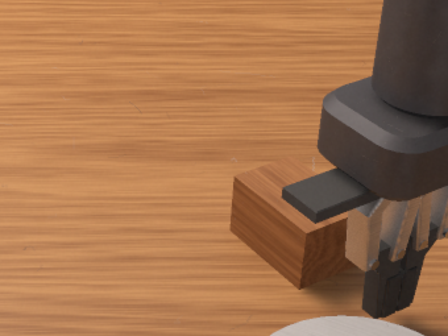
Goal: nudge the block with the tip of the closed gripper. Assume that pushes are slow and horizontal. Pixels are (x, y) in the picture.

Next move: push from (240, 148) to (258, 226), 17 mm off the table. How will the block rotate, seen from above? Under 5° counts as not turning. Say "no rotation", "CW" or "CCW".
CCW

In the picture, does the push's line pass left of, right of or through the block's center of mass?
Left of it

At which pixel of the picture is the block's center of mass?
(295, 220)

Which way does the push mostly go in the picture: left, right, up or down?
down
